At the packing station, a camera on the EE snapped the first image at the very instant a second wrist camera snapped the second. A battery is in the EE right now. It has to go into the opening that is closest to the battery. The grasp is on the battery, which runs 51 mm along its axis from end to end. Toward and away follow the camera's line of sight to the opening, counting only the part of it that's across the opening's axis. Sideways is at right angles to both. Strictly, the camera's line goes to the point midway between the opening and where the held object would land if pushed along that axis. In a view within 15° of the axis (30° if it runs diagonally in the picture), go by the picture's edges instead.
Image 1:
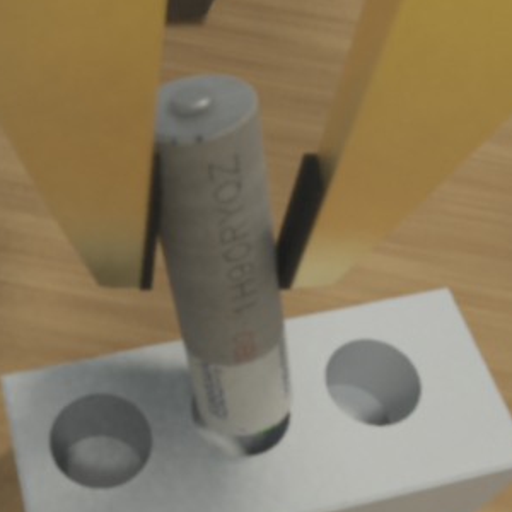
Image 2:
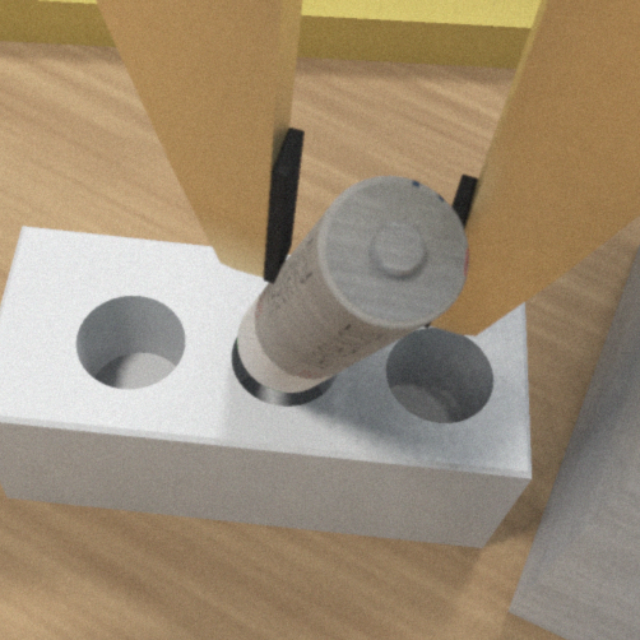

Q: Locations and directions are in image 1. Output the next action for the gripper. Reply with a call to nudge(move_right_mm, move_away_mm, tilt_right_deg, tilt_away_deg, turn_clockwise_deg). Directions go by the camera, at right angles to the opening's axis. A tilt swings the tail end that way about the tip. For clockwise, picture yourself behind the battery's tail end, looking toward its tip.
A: nudge(-0.1, 0.2, 19, -11, 0)
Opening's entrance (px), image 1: [240, 409]
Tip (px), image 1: [245, 399]
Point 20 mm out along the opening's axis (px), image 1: [262, 347]
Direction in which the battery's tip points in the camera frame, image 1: [0.18, 0.71, 0.68]
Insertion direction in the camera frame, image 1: [-0.06, 0.50, 0.86]
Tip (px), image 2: [288, 341]
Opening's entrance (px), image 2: [285, 357]
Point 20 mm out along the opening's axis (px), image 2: [295, 279]
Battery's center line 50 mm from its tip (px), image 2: [395, 250]
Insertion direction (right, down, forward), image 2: [-0.06, 0.50, 0.86]
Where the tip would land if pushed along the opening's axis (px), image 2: [286, 356]
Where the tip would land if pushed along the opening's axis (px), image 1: [240, 411]
